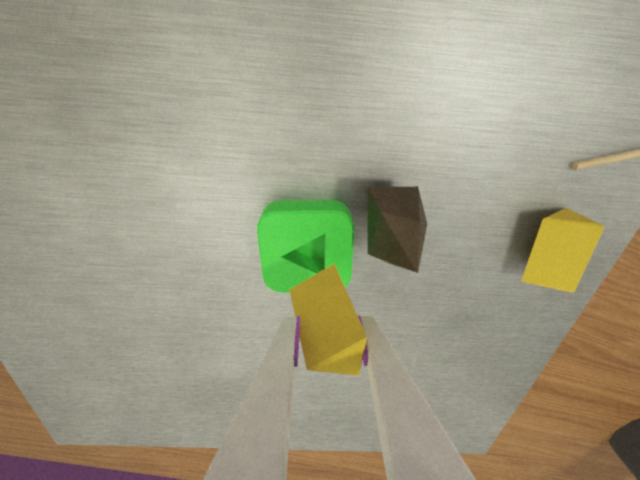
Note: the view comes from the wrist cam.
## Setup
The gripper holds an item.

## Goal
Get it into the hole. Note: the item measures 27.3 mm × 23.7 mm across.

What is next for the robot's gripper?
Swing the item's rear end 13 degrees to the left and 7 degrees nearer to the camera, pivoting on its tip. Move the item 4.6 mm to the left and 2.4 mm nearer to the camera. Then guide it straight in.
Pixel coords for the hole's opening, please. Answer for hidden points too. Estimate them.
x=310, y=256
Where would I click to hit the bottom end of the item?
x=318, y=283
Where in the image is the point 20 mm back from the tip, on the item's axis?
x=328, y=312
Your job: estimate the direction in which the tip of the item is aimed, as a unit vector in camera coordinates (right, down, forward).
[-0.24, -0.57, 0.79]
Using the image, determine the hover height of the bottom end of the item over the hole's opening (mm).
23.6
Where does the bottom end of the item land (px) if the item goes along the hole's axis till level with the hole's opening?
x=317, y=259
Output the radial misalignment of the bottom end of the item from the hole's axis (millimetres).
5.2
